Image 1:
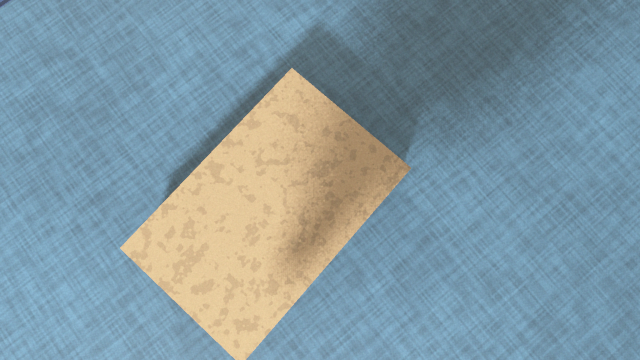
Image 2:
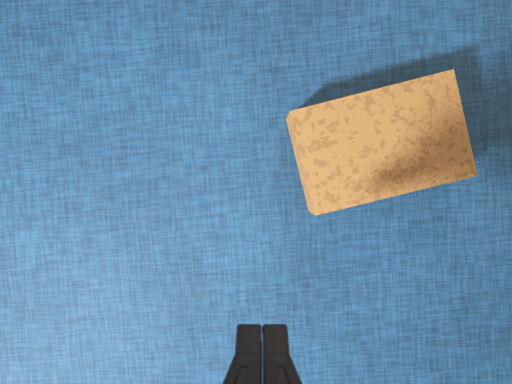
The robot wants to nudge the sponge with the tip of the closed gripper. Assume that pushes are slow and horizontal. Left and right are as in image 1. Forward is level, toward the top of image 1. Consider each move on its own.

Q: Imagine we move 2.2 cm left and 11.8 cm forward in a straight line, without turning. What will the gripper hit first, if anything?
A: Nothing

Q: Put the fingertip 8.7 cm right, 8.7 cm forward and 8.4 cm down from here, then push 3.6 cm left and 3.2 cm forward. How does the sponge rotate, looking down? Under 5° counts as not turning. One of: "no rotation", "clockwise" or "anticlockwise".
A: anticlockwise

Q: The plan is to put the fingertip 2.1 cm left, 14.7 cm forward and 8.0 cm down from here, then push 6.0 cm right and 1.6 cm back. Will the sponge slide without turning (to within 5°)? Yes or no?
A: No

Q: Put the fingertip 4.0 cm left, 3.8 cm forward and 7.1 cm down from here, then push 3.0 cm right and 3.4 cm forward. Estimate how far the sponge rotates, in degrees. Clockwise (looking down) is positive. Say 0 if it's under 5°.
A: 0

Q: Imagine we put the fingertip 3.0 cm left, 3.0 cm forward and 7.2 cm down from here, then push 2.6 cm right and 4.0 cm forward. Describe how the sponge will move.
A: It slides along with almost no turn.
